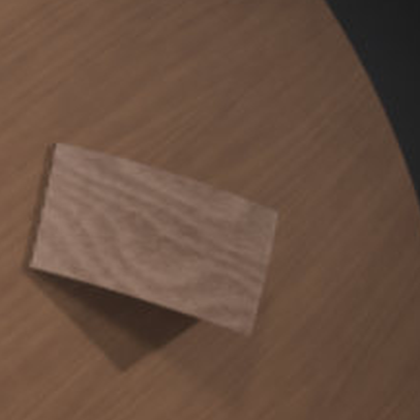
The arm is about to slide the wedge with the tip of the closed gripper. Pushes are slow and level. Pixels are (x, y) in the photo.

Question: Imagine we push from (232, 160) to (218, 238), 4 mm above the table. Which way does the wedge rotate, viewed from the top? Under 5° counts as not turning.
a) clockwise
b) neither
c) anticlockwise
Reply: a
